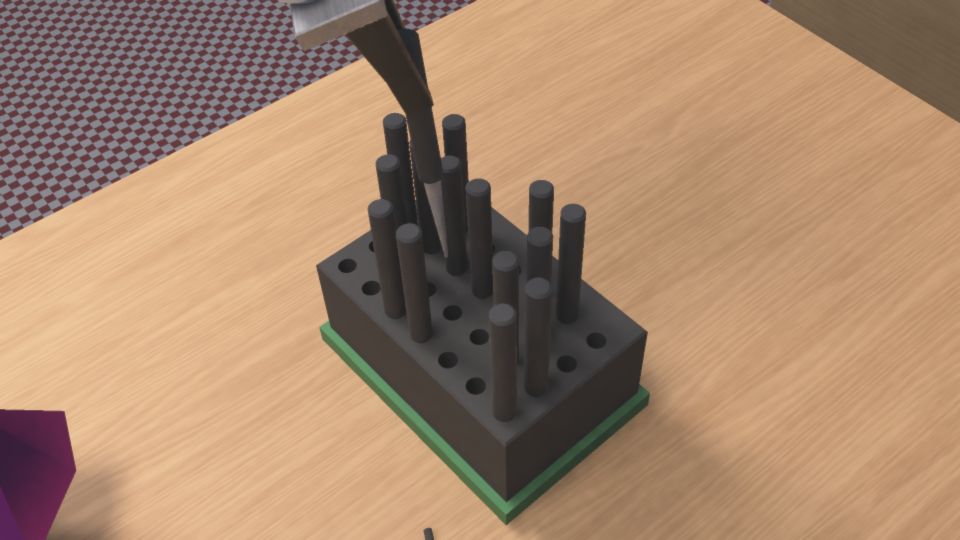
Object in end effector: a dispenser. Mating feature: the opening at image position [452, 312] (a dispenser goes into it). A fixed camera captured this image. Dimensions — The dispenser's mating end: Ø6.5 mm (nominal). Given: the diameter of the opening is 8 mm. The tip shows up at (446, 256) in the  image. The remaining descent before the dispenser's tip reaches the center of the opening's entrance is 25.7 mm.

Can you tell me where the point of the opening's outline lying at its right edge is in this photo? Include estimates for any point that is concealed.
(462, 312)
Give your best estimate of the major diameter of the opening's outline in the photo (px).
20 px
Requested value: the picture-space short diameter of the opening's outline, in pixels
16 px
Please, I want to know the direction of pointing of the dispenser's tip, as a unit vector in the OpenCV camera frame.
[0.10, 0.64, 0.77]
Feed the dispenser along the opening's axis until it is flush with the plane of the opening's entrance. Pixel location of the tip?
(450, 296)
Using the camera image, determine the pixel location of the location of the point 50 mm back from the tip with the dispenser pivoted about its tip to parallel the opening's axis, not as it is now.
(439, 165)
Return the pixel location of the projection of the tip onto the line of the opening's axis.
(449, 272)
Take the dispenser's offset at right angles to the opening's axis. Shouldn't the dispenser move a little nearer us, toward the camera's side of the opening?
Yes
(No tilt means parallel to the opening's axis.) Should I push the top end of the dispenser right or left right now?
Right
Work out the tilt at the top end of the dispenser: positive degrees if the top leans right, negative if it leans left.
-4°
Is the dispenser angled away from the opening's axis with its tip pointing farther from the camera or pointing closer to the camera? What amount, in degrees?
Closer, 1°
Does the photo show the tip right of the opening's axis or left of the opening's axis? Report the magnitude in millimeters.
Left, 0.5 mm
